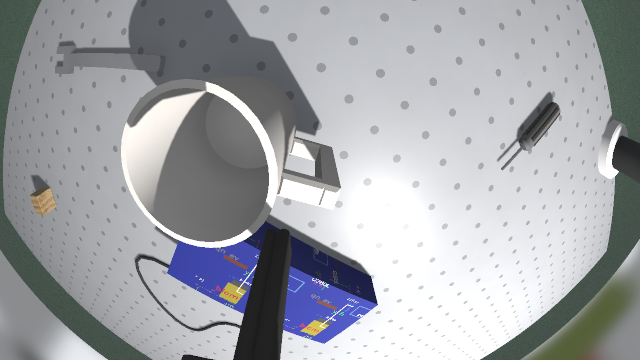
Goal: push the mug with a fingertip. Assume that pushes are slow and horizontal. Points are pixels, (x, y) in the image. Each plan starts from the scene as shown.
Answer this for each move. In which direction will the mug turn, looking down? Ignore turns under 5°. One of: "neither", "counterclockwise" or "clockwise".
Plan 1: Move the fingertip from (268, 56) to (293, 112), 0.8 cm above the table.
clockwise
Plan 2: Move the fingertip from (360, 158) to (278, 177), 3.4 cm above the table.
clockwise
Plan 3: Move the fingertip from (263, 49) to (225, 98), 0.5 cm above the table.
counterclockwise
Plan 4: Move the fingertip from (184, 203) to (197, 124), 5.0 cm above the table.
clockwise
